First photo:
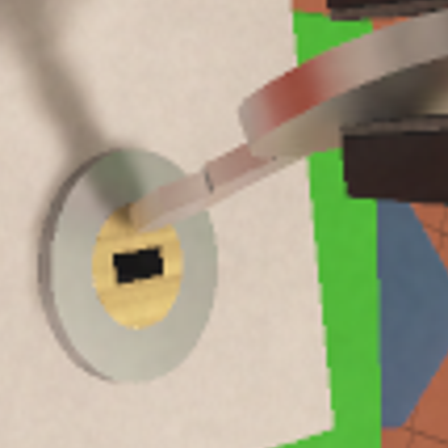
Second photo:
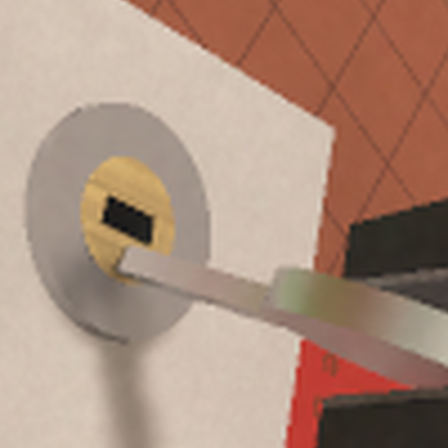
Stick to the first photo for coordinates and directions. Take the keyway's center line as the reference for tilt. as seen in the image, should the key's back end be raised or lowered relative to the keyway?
it should be lowered.

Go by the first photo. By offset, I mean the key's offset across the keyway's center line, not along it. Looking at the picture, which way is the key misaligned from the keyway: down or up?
Up

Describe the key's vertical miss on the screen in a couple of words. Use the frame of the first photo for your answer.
Too far up

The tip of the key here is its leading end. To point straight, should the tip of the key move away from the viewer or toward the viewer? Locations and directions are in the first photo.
toward
